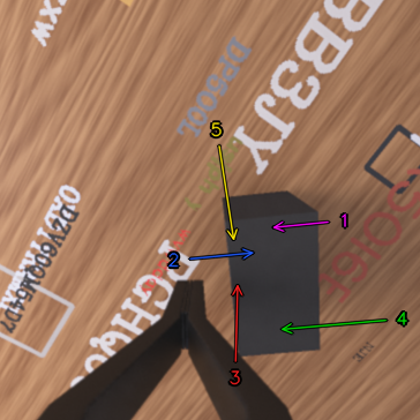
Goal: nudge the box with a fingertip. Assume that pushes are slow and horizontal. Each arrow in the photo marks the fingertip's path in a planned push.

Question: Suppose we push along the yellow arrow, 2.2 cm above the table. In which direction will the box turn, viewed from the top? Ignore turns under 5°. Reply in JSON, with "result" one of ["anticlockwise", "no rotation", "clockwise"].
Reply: {"result": "anticlockwise"}
